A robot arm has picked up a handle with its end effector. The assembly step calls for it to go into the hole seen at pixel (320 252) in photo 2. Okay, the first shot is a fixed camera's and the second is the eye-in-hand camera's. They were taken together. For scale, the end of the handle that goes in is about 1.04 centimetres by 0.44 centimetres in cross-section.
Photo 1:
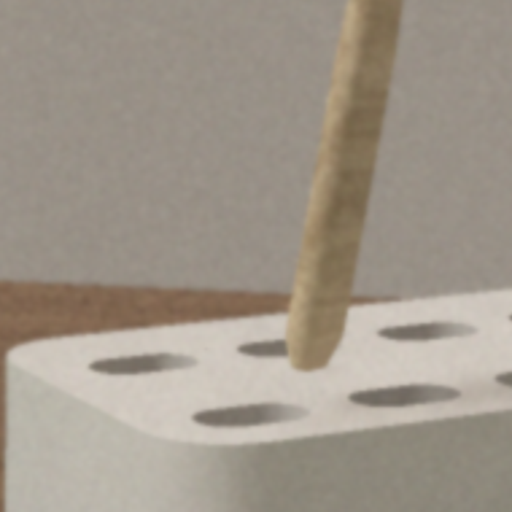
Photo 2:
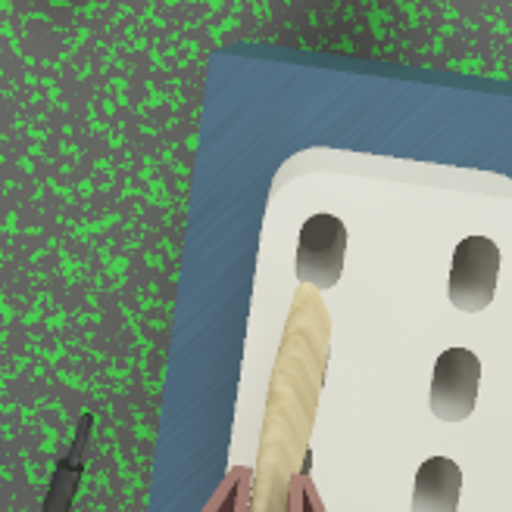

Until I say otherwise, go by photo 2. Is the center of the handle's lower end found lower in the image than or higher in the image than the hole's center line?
lower
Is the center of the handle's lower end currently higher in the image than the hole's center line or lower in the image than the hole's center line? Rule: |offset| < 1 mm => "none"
lower
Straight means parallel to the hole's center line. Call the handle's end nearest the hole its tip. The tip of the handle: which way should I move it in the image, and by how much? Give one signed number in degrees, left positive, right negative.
5.3°
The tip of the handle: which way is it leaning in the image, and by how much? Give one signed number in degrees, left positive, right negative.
-5.3°
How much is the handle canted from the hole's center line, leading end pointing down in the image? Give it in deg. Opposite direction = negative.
-7.6
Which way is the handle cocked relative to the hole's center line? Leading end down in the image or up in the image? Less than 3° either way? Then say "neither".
up
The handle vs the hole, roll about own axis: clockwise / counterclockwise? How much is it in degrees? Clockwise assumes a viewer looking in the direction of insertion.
counterclockwise, 31.7°
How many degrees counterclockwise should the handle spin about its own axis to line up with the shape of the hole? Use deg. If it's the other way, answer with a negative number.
-31.7
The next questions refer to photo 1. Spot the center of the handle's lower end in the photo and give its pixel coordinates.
(308, 366)
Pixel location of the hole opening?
(251, 415)
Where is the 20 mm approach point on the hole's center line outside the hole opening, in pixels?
(253, 251)
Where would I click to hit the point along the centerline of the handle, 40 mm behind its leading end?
(368, 43)
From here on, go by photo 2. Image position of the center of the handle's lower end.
(315, 300)
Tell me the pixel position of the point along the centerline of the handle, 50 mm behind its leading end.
(283, 438)
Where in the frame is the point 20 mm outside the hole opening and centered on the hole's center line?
(322, 277)
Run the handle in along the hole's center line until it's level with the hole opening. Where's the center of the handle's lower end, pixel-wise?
(315, 293)
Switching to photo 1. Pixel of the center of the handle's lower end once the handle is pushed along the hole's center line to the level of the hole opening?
(307, 407)
